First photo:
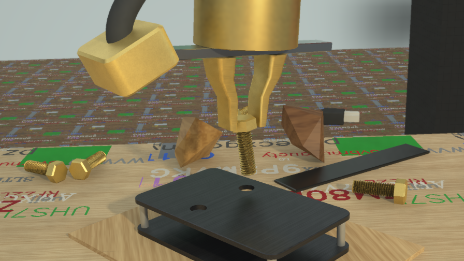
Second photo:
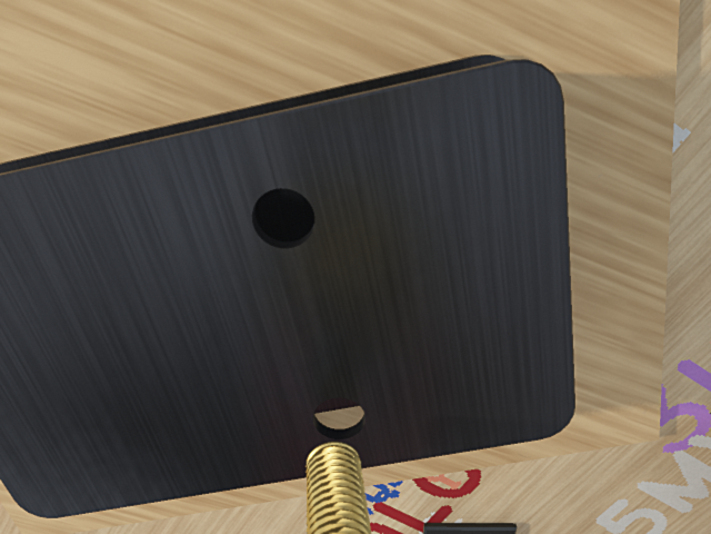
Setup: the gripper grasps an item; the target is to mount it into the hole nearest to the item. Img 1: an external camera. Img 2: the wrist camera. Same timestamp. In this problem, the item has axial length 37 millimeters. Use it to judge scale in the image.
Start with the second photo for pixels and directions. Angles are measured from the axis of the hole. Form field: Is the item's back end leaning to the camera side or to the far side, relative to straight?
The back end leans 4° to the camera side.
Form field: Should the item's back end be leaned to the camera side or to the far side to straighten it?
The back end should be leaned 4° to the far side.
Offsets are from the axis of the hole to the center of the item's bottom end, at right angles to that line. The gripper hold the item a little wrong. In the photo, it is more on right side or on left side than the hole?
Left side
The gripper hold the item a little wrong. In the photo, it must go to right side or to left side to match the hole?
Right side
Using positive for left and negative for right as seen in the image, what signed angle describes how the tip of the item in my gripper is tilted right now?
4°
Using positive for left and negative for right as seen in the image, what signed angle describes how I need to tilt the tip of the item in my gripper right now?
-4°
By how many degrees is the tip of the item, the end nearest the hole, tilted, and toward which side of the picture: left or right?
4° to the left
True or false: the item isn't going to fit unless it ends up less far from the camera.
True
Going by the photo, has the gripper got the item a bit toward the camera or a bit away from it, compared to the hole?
A bit away from the camera, 1.5 mm.
